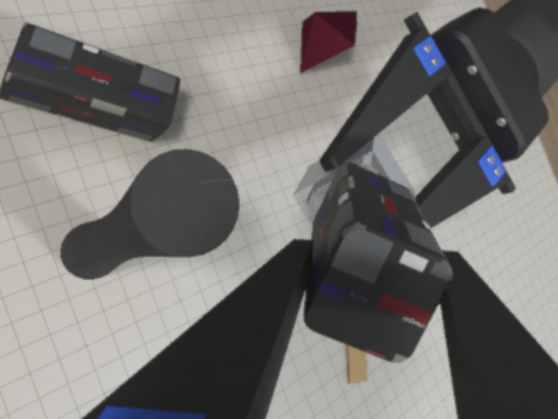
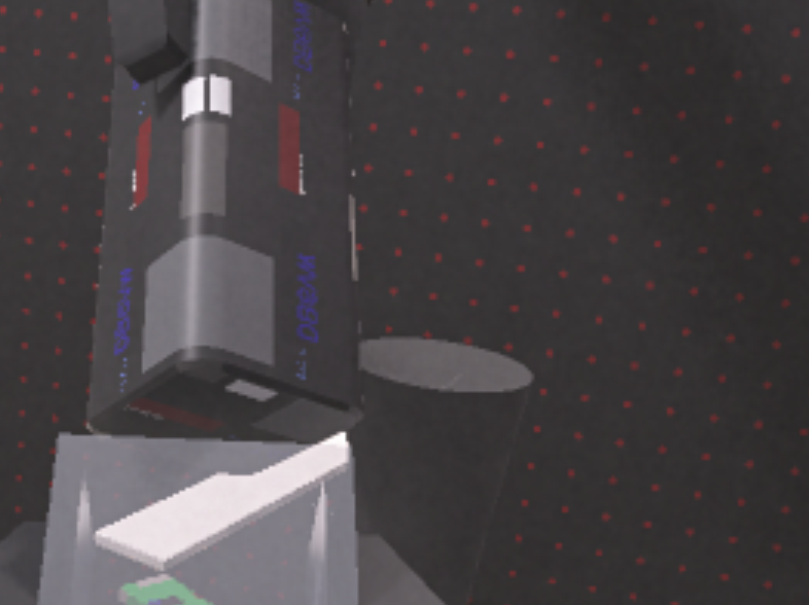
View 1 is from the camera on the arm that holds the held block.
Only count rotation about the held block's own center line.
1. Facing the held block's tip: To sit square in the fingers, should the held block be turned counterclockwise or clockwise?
Clockwise
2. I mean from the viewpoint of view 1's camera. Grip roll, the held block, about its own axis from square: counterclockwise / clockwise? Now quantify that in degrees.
22° clockwise
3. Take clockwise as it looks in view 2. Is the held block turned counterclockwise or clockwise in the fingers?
Counterclockwise
